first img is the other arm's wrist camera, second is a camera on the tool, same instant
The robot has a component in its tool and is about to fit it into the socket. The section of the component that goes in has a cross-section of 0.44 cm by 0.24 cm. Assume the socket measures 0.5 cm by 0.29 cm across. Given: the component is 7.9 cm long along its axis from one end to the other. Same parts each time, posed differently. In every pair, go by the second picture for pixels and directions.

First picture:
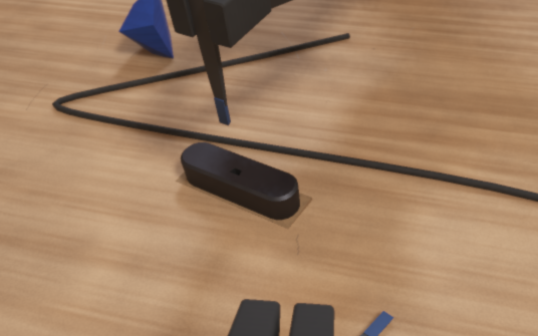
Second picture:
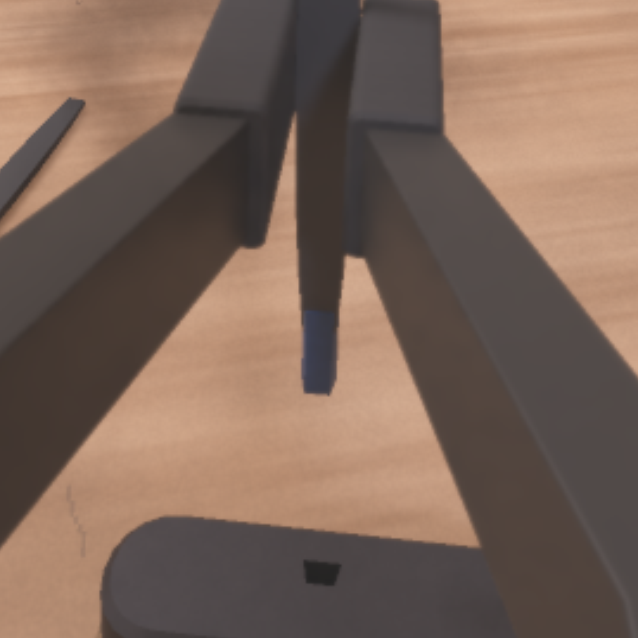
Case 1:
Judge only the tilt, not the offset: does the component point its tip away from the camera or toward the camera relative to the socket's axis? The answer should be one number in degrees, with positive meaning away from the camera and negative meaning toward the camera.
0
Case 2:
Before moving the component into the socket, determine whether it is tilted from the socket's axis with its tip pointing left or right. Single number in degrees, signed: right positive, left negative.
0
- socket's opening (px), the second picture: (321, 573)

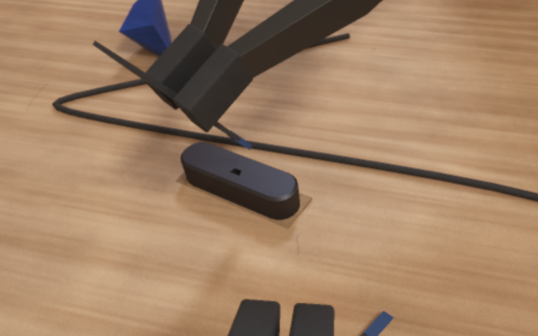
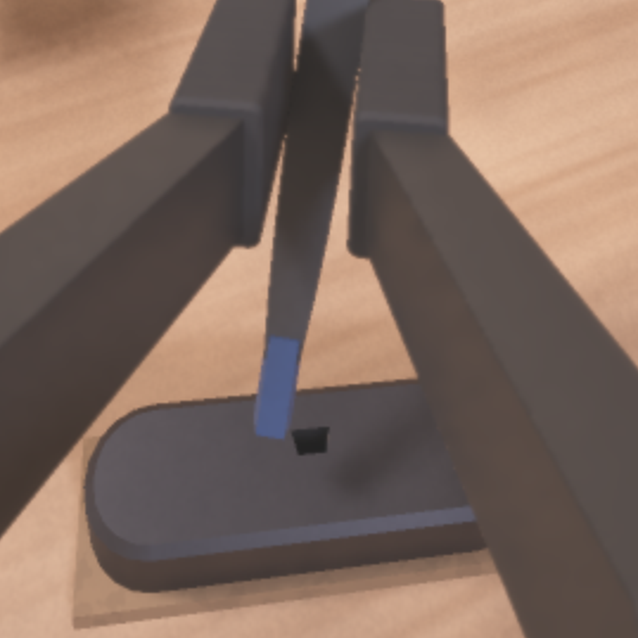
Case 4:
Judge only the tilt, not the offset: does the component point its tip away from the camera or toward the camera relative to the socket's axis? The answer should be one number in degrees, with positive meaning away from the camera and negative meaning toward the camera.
-32
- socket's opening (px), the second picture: (311, 441)

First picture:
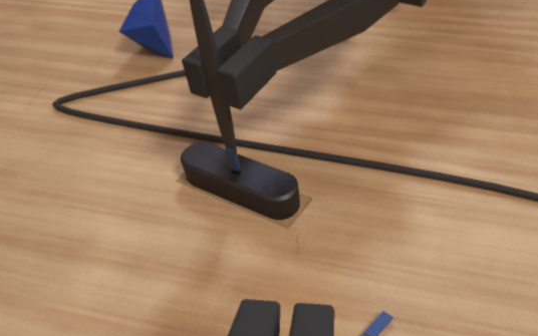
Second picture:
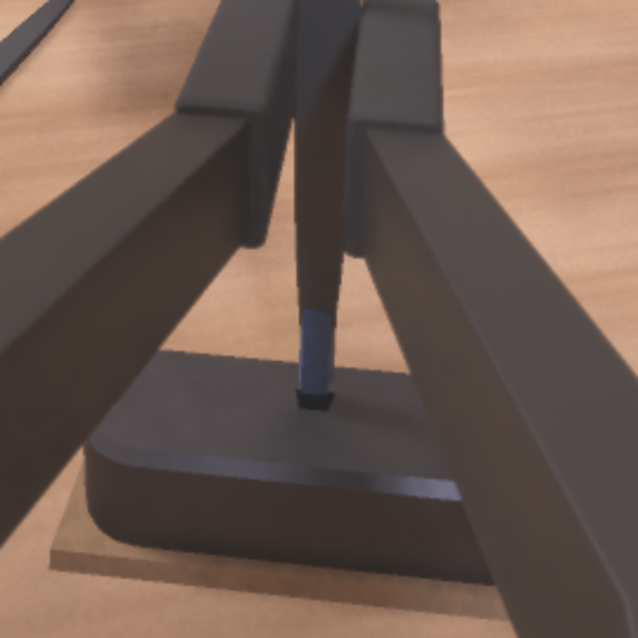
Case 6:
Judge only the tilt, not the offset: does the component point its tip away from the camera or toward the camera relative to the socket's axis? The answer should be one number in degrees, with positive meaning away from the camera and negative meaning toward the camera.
0
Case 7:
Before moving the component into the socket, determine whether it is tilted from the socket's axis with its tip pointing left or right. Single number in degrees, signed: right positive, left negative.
0
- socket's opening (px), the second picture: (314, 400)

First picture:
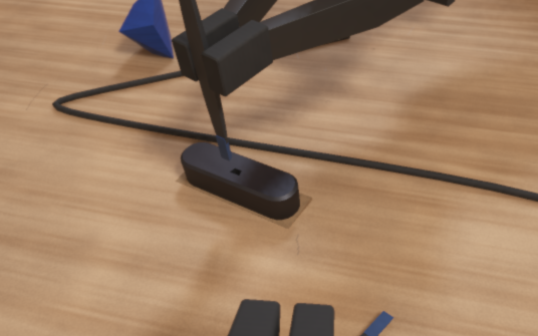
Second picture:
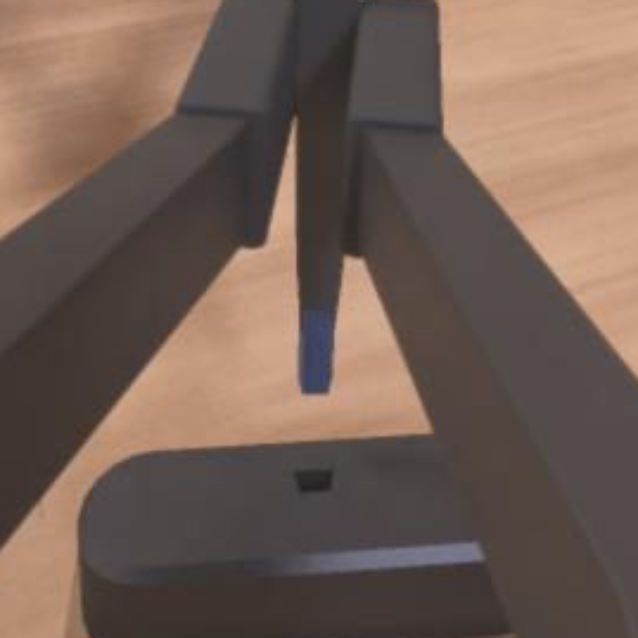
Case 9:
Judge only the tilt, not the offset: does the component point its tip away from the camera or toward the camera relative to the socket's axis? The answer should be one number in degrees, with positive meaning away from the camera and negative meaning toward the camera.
0
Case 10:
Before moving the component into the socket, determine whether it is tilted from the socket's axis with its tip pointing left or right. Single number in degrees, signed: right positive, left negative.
-1
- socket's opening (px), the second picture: (314, 480)

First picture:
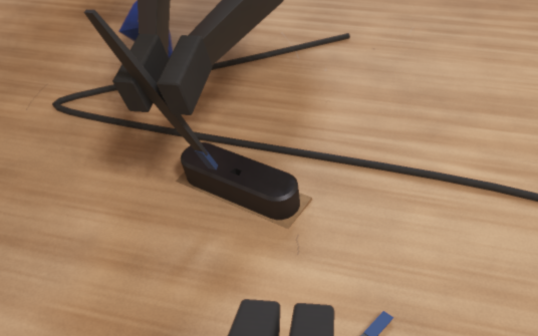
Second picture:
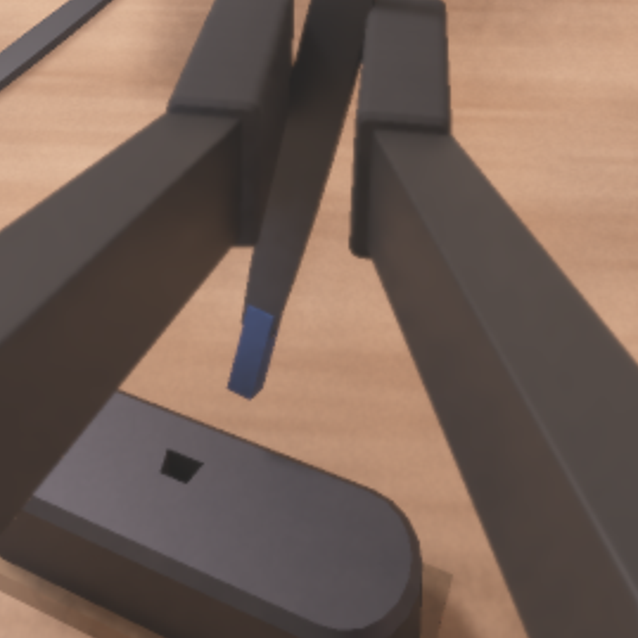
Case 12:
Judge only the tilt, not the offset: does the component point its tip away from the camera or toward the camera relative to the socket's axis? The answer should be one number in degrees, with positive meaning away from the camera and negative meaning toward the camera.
-6
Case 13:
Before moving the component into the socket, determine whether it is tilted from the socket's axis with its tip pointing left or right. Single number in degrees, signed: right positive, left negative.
-16
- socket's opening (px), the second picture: (179, 467)
